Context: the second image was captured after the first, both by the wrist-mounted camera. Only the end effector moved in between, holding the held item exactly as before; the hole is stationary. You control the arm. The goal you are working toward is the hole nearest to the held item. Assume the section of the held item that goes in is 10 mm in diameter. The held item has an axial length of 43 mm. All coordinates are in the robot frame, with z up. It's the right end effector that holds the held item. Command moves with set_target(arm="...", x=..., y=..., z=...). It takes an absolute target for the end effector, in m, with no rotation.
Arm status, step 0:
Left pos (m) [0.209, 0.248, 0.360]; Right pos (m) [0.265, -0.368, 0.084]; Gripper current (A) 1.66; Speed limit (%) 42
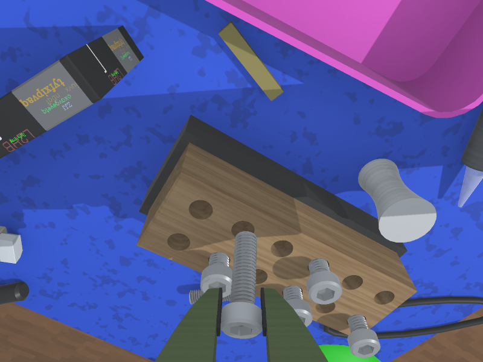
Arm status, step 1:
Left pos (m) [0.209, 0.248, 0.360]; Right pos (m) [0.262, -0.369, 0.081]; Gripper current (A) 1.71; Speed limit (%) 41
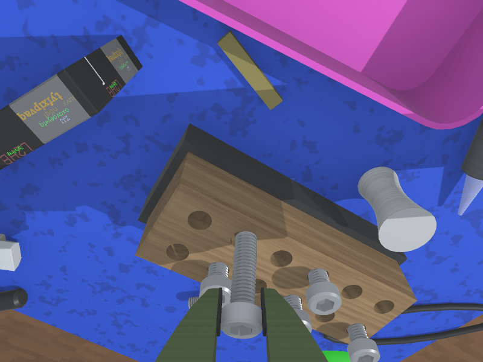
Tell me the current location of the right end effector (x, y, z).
[0.262, -0.369, 0.081]
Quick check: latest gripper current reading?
1.71 A
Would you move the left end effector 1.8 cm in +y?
set_target(arm="left", x=0.209, y=0.266, z=0.360)
